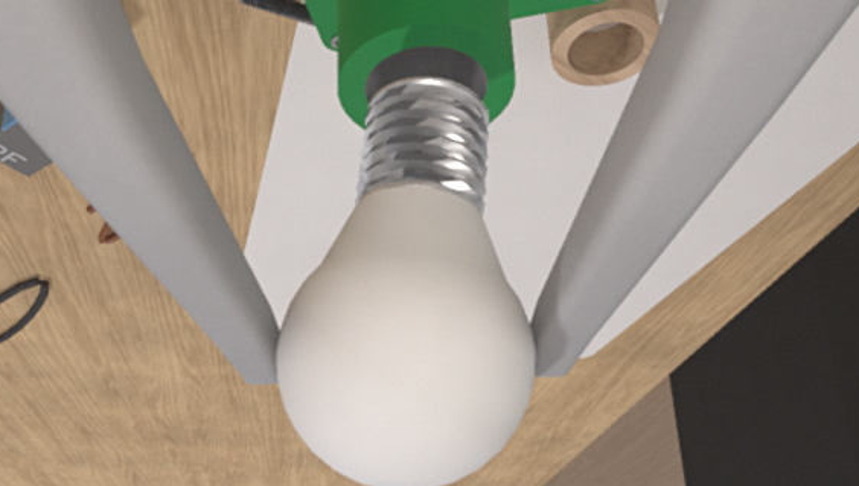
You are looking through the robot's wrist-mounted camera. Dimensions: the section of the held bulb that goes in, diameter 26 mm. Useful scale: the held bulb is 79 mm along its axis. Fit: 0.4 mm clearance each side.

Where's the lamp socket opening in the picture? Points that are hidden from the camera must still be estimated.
[426, 89]
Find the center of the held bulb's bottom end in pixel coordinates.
[427, 115]
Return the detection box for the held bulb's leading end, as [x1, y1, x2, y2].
[371, 76, 484, 149]
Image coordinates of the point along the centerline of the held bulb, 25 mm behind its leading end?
[418, 219]
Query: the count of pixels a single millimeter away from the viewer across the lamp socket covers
3.1
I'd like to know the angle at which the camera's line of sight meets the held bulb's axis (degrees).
52°
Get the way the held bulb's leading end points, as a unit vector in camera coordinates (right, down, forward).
[0.10, -0.92, 0.37]
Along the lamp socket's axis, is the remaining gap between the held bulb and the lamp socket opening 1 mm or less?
no
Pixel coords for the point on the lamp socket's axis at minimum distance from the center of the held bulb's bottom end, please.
[427, 133]
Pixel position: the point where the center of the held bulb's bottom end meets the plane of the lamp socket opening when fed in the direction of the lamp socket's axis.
[426, 71]
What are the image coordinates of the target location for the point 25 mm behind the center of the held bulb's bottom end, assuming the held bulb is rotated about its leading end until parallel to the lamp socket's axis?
[432, 219]
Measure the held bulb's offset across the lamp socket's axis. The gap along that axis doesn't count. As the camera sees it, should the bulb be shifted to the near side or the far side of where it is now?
the far side
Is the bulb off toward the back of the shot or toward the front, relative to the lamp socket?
Toward the front
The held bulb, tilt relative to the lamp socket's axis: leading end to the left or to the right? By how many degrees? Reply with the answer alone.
right, 6°
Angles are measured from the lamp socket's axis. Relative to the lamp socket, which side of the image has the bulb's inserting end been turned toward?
Right
